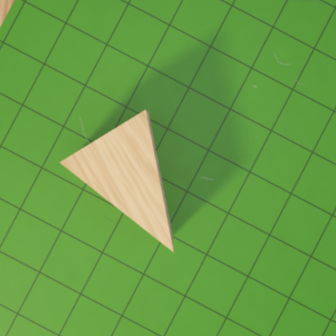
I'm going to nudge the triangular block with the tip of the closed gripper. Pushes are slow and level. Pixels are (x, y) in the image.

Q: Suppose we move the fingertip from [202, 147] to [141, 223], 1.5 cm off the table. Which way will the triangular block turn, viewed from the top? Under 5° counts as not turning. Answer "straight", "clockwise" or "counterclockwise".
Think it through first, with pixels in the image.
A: In the image, it goes mostly down.
The center of mass is at [129, 171].
The push's line passes right of the center of mass.
Pushing down, right of the center of mass, turns it clockwise.
Answer: clockwise
